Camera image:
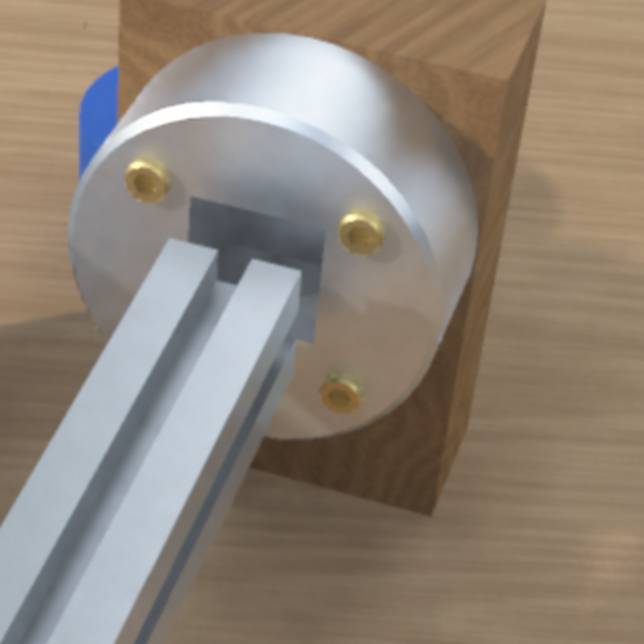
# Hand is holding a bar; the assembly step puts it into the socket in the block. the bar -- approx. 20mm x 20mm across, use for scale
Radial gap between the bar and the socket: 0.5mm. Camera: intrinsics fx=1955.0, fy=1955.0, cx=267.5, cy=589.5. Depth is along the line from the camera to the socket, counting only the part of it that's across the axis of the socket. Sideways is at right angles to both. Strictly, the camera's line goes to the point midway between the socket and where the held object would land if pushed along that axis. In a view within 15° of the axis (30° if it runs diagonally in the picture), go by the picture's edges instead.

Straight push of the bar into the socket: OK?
Not yet. Tilt the bar's tail end 4° to the near side, pivoting on its tip. Then push it straight in.
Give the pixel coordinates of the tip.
(232,308)
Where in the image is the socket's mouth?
(253,271)
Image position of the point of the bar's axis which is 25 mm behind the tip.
(174,418)
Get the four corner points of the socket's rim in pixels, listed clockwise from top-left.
(190,195), (326,229), (313,343), (184,310)
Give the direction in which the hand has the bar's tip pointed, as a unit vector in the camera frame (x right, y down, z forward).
[0.31, -0.70, 0.64]
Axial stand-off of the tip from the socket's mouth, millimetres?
9.7 mm
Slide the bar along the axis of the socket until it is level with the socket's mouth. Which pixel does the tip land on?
(253,272)
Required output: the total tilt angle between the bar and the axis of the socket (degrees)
4
